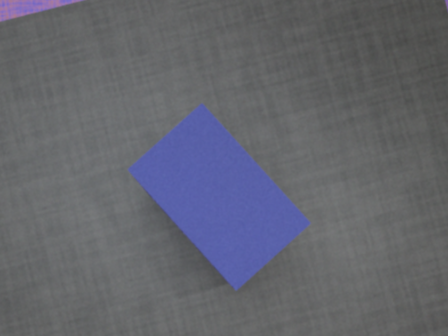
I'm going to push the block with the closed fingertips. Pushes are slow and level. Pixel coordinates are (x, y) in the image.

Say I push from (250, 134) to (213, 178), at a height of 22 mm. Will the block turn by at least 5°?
Yes
